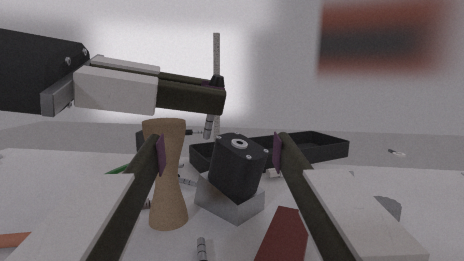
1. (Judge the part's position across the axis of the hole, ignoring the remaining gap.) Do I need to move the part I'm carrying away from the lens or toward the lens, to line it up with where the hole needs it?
I need to move it away from the lens.

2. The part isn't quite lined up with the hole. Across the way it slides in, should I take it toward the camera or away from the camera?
away

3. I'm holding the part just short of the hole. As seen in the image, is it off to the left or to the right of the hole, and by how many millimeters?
To the left, 29.8 mm

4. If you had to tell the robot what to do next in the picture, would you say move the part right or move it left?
I'd say move it right.
